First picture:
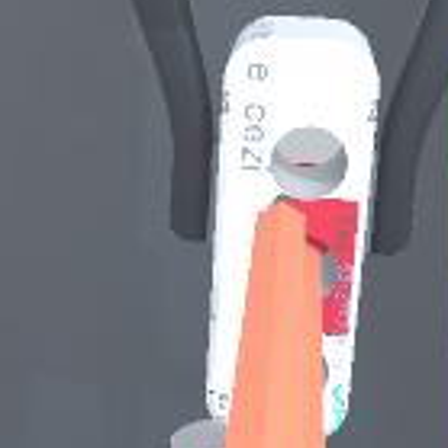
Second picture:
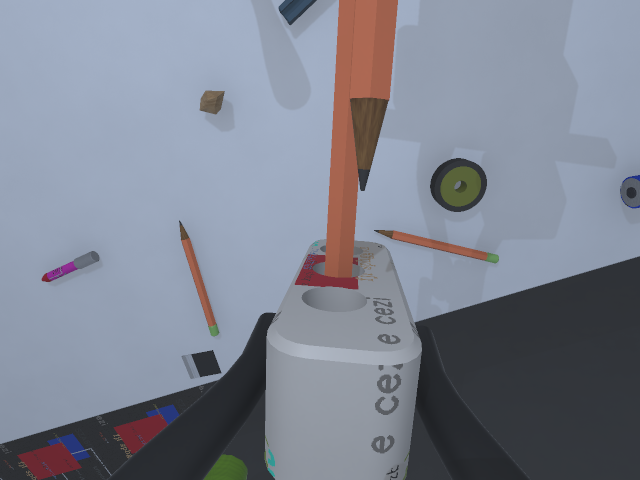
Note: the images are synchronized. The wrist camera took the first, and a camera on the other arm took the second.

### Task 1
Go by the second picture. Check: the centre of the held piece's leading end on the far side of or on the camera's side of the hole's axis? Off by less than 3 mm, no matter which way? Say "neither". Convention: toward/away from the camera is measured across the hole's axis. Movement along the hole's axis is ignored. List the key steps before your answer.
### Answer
The second picture: leading end at (362, 190), hole at (334, 298)
The first picture: leading end at (282, 195), hole at (308, 163)
Let g be the gap along the axis, d the offset away from the second picture's camera, and s the offset to the right in the second picture
s ≈ 4.1 mm
In the second picture it looks 20.4 mm out along the axis: 0.93 g + 0.38 d - 0.01 s = 20.4
In the first picture it looks 4.9 mm out along the axis: 0.27 g + 0.96 d - 0.07 s = 4.9
Solving: g = 22.3 mm, d = -0.9 mm
Answer: neither
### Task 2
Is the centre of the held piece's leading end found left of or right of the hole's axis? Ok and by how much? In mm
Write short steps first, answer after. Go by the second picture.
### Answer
Leading end at (362, 190), hole at (334, 298)
Gap along the axis ≈ 22.4 mm
Pushed straight in, it lands at (354, 301)
Its miss has a component of 20.1 px right
Scale that way ≈ 4.91 px/mm
Offset = 20.1 / 4.91 = 4.1 mm
Answer: right, 4.1 mm
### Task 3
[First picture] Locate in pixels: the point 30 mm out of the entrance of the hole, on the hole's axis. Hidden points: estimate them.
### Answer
(308, 216)
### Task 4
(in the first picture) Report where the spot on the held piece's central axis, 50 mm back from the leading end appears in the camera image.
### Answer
(273, 319)
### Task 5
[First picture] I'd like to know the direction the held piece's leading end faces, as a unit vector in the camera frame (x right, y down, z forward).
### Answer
[0.11, -0.32, 0.94]
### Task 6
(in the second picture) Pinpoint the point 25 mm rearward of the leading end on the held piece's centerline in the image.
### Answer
(373, 46)
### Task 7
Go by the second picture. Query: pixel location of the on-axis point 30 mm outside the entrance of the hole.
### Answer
(343, 148)
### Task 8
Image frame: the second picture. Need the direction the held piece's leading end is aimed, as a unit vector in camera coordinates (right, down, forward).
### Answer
[-0.05, 0.97, 0.23]
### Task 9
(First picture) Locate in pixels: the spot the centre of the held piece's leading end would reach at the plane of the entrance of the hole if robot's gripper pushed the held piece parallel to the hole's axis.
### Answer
(285, 157)
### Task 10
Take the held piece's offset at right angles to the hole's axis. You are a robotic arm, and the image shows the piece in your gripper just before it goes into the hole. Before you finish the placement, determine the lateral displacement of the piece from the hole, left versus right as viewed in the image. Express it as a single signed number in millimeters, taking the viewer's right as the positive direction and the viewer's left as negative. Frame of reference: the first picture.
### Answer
-4.1 mm
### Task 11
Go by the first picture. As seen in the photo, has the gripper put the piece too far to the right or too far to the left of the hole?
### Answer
It has put it too far to the left.
